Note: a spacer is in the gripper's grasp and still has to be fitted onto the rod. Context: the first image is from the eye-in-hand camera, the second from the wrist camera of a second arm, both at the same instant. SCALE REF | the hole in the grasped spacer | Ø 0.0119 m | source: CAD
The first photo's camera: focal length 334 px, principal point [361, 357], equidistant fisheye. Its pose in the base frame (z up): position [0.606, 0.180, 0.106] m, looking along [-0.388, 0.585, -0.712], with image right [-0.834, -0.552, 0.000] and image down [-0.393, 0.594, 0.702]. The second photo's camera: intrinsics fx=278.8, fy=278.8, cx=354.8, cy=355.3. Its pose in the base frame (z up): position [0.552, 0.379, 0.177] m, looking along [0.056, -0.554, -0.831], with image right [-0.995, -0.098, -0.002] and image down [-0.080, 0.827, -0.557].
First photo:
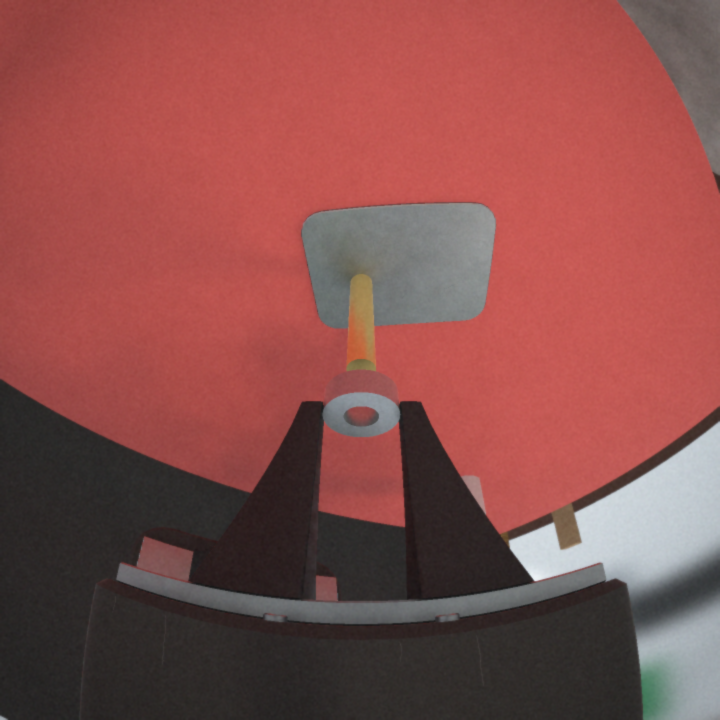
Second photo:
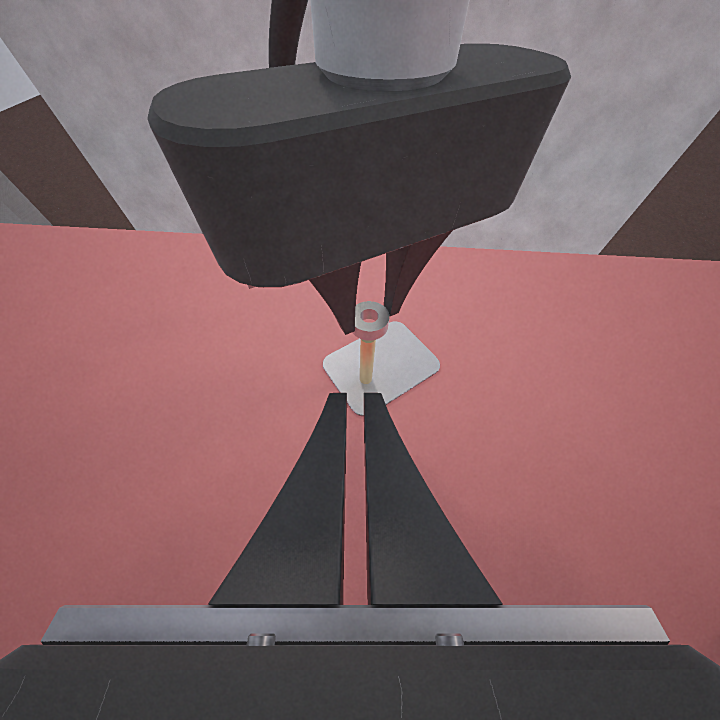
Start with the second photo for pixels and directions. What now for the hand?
It's lined up and straight, so guide it straight on.
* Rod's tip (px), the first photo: [361, 369]
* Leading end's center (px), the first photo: [361, 394]
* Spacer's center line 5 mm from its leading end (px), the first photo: [361, 405]
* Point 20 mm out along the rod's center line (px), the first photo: [361, 412]
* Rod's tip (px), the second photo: [368, 336]
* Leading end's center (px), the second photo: [368, 325]
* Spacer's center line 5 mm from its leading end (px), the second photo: [369, 320]
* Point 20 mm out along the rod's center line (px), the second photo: [369, 318]
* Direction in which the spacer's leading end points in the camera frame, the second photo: [0.00, 0.56, 0.83]
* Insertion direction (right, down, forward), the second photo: [0.00, 0.56, 0.83]
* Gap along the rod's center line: 12.2 mm
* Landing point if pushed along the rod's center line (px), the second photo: [368, 336]
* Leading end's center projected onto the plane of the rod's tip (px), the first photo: [361, 369]

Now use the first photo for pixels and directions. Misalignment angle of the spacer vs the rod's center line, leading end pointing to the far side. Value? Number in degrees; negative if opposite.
0
